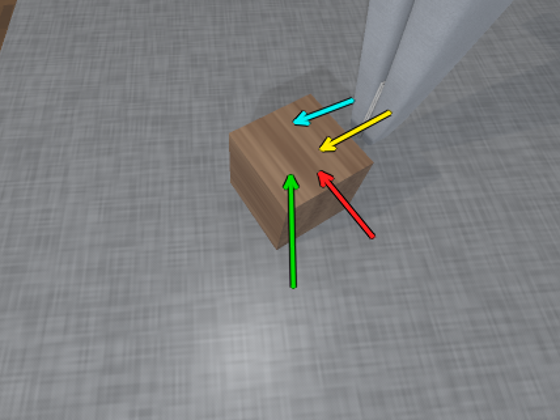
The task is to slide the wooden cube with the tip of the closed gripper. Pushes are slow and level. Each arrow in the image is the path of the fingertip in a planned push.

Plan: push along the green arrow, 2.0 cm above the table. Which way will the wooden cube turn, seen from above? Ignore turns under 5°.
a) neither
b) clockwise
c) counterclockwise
b
